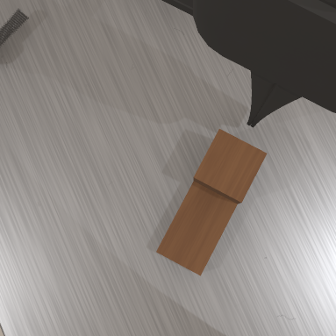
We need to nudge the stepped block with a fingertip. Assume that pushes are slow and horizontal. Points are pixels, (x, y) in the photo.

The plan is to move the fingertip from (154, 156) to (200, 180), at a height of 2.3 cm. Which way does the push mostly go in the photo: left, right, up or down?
right

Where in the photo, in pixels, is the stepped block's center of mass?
(216, 190)

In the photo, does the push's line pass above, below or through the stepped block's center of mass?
Through it

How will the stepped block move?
It slides along with almost no turn.
